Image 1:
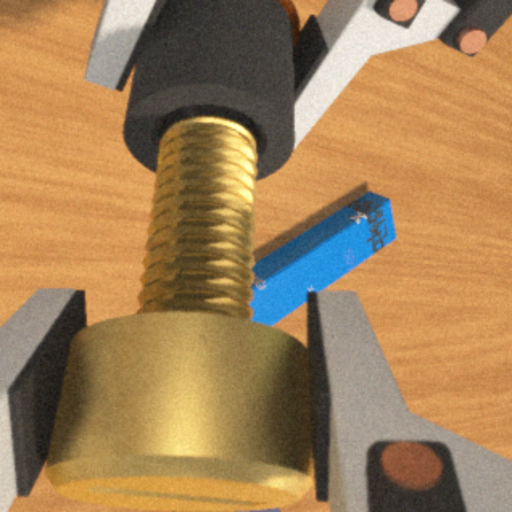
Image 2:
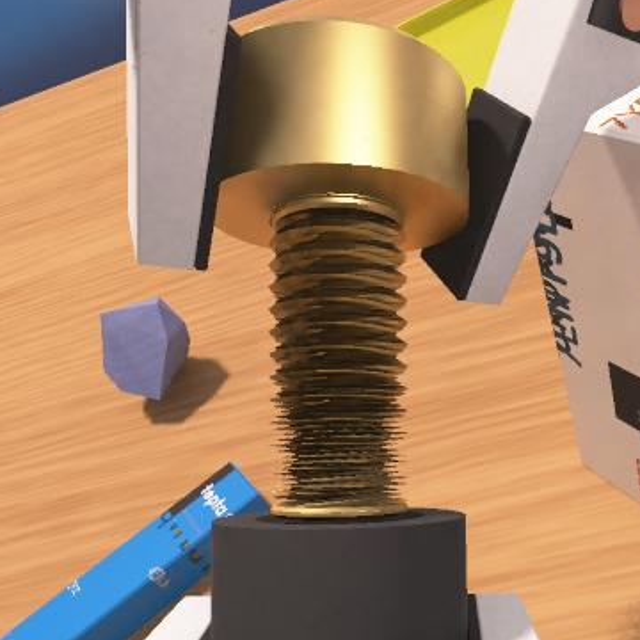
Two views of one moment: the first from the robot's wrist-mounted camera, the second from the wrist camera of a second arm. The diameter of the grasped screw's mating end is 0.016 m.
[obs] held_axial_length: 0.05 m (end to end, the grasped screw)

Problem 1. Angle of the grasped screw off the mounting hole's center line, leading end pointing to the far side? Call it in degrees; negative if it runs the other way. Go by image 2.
0
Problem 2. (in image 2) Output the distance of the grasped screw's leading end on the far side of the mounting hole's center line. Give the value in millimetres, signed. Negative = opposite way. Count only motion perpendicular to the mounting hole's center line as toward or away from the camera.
0.3
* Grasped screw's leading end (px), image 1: [209, 143]
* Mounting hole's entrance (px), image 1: [209, 141]
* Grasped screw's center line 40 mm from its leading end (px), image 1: [187, 404]
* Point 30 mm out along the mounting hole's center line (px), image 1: [194, 322]
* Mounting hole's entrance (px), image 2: [341, 516]
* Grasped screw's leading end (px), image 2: [340, 514]
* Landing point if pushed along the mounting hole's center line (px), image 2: [340, 516]
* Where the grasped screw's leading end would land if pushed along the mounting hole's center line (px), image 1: [209, 142]
